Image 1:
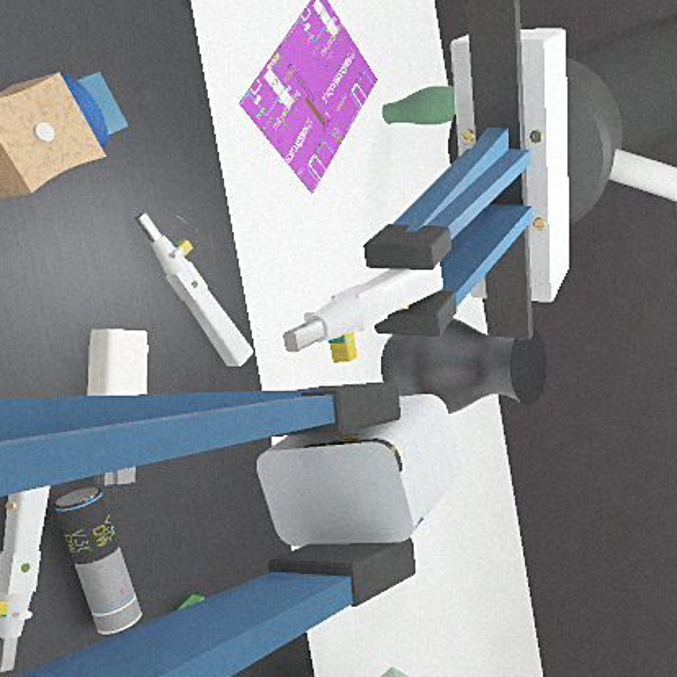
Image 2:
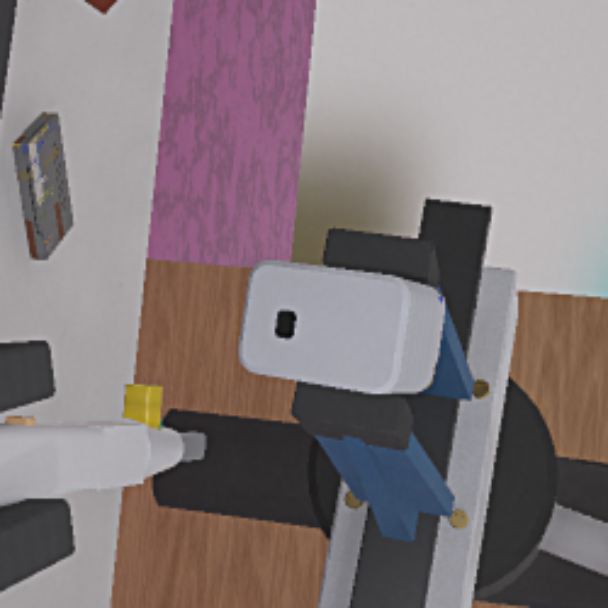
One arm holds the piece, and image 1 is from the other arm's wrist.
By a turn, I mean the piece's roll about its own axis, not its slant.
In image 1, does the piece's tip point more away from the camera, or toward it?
Toward

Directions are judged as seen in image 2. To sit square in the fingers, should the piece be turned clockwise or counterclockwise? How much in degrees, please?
Counterclockwise, 7 degrees
